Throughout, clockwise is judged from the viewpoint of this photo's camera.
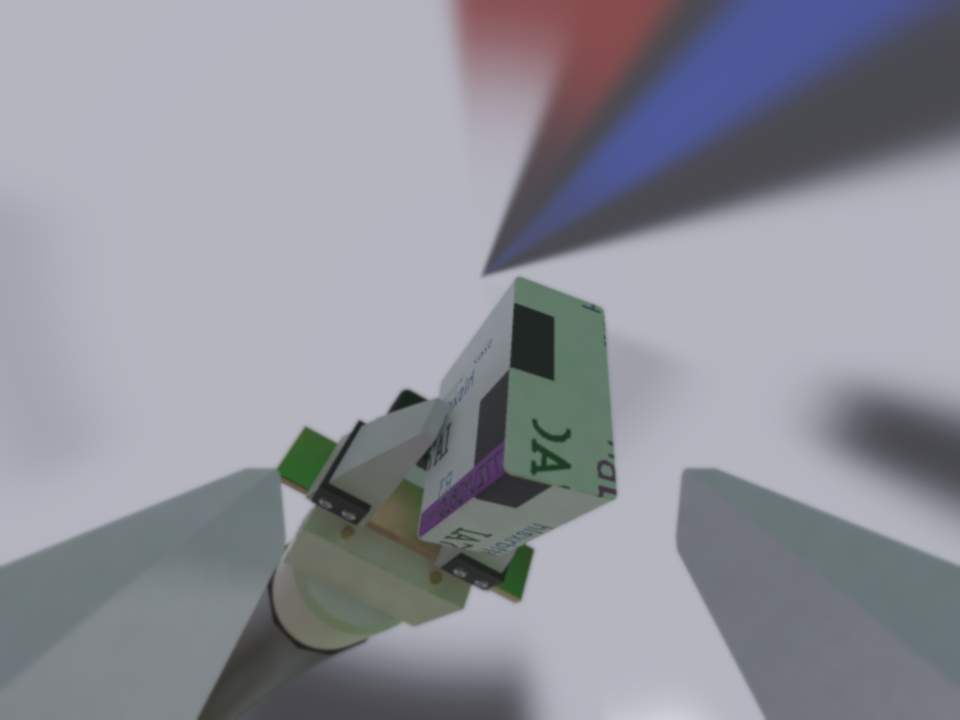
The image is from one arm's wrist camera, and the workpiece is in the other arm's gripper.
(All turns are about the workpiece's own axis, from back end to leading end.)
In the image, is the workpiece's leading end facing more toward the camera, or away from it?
Toward
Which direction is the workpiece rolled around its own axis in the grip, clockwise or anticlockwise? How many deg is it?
15° anticlockwise
